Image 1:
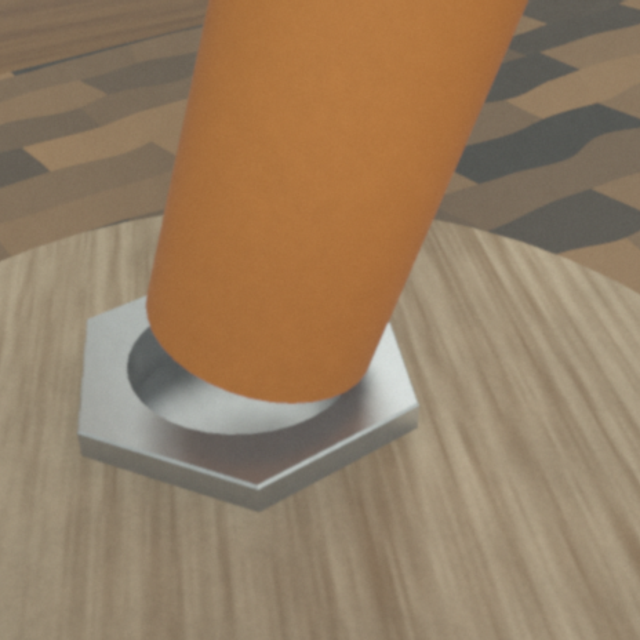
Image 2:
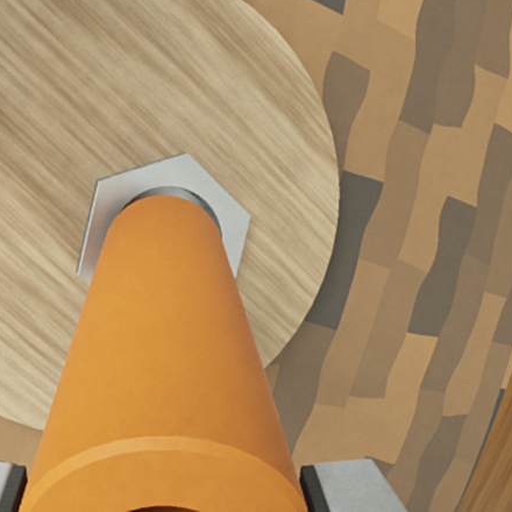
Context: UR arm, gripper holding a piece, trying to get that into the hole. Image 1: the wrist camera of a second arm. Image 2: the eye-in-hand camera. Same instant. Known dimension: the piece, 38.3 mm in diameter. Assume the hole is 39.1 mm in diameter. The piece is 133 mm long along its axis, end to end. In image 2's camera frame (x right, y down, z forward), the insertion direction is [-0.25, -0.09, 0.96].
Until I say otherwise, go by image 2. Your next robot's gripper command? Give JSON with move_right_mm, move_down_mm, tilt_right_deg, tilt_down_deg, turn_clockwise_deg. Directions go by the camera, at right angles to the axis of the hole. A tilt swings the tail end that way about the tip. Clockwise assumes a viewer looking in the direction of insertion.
{"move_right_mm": 3.5, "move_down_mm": -1.6, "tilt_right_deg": 14, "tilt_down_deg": -7, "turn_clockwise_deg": 0}
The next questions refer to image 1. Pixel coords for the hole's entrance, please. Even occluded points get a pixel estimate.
x=241, y=357
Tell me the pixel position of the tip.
x=261, y=320
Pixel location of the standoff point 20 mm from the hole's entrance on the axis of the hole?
x=235, y=256
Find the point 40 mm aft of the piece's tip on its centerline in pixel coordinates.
x=331, y=98
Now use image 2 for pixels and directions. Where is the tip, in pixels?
x=163, y=254
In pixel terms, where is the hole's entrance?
x=167, y=244
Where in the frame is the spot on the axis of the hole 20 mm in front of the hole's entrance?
x=184, y=254
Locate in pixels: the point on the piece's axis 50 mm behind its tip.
x=163, y=314
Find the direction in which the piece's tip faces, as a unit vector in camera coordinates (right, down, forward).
[0.00, -0.22, 0.98]
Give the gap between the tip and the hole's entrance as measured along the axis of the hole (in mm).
8.4 mm
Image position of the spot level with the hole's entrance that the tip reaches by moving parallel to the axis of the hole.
x=157, y=249
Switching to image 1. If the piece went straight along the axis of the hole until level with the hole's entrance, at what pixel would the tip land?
x=262, y=360
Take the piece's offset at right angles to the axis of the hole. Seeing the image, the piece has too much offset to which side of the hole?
The right
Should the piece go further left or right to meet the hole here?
left
